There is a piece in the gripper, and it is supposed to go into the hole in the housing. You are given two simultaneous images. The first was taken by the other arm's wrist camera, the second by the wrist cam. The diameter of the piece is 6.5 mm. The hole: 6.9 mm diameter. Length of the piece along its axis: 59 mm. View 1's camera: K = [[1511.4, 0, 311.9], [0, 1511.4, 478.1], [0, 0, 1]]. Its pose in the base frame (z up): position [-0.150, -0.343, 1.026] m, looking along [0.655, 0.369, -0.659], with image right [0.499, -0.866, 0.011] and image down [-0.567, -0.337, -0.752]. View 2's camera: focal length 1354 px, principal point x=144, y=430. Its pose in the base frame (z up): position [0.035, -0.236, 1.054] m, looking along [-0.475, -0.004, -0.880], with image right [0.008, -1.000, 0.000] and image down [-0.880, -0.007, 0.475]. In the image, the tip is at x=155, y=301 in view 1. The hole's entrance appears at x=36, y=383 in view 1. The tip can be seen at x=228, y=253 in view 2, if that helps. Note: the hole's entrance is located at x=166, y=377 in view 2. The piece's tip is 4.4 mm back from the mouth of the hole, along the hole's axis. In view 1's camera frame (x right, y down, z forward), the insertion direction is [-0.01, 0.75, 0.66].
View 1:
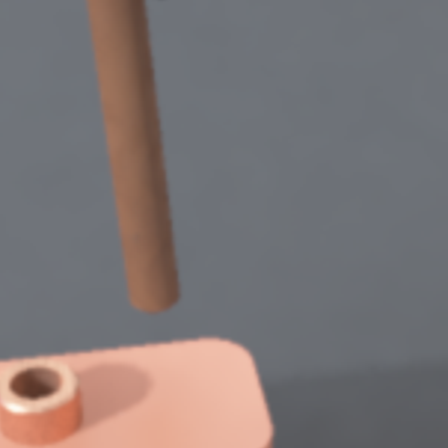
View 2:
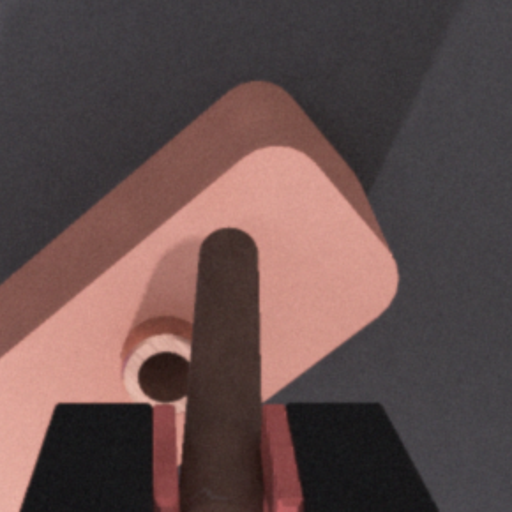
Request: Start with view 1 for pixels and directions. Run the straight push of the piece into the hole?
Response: No. Swing the piece's rear end 3° to the right and 3° nearer to the camera, pivoting on its tip. Move the piece 16.1 mm to the left and 9.2 mm nearer to the camera. Then guide it straight in.
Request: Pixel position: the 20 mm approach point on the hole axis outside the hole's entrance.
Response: x=17, y=247
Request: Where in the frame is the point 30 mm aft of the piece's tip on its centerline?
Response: x=127, y=84
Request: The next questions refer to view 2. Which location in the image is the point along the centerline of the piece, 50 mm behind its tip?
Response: x=221, y=483
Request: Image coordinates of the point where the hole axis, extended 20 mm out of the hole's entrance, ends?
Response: x=168, y=460
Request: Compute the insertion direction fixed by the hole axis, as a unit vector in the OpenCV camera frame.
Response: [0.00, -0.48, 0.88]
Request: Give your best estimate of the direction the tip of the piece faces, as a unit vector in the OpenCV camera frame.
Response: [0.07, -0.47, 0.88]
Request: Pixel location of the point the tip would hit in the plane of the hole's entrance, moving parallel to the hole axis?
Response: x=226, y=239
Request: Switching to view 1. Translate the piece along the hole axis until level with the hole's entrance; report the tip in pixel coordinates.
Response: x=157, y=329
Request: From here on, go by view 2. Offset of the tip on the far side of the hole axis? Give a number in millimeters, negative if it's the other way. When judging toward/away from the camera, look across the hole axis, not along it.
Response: -16.6
